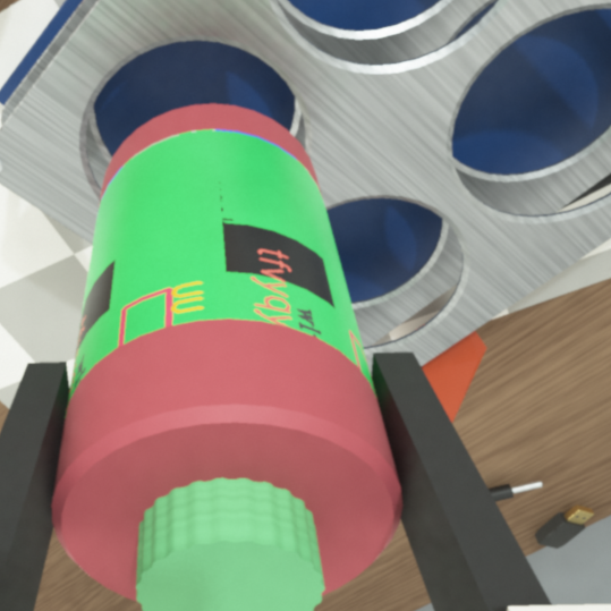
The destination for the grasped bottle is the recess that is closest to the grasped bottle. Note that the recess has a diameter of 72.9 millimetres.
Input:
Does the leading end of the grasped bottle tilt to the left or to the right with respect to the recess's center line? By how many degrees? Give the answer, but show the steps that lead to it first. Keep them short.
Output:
Leading end at x=209, y=201
50 mm back along its center line: x=215, y=310
If it were straight, that would be at x=215, y=310
The difference has a component of 0.1 px to the right
At about 4.05 px/mm, that's 0.1 / 4.05 = 0.0 mm
Its rear end leans asin(0.0 / 50) = 0° that way
Final answer: 0°
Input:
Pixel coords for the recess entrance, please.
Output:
x=195, y=150
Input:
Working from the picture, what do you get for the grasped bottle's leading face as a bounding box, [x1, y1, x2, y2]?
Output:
[108, 107, 310, 281]
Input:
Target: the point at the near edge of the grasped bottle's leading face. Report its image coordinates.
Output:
x=206, y=107
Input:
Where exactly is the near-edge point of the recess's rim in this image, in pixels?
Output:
x=190, y=42
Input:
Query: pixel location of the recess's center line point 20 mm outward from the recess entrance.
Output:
x=196, y=182
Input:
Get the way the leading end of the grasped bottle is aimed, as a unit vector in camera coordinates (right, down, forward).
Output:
[0.00, -0.64, 0.77]
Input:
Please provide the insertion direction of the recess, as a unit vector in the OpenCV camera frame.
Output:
[0.00, -0.64, 0.77]
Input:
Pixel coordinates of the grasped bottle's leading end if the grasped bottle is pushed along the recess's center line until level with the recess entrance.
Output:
x=206, y=149
